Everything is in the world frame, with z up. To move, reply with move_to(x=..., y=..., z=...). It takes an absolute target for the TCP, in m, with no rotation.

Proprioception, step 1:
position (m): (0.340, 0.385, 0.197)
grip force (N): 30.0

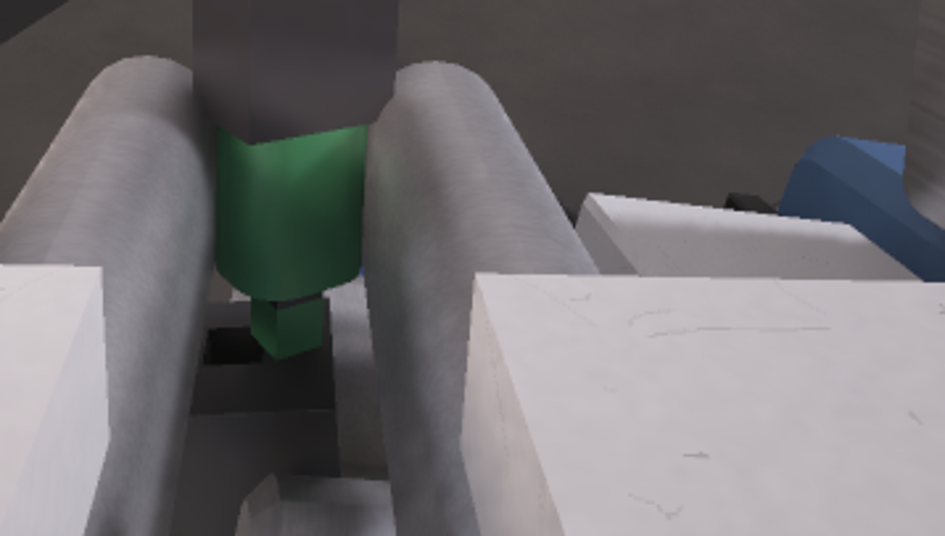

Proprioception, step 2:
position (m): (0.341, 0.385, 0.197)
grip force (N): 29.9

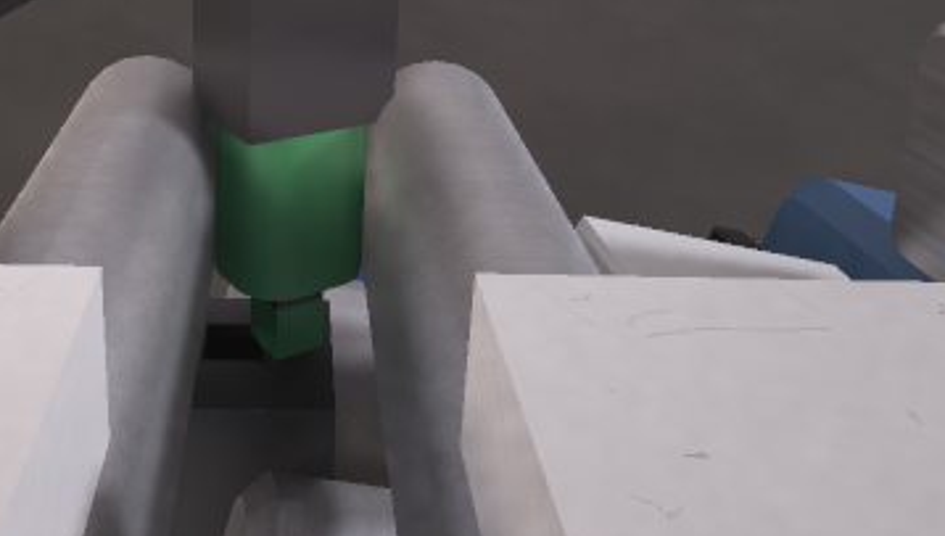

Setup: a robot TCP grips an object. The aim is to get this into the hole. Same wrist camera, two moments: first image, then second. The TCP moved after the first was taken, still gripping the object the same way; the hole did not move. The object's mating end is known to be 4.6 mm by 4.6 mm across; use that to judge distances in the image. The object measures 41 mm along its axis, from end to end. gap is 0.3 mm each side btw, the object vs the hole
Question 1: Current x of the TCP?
0.341 m

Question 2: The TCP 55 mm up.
move_to(x=0.341, y=0.385, z=0.252)
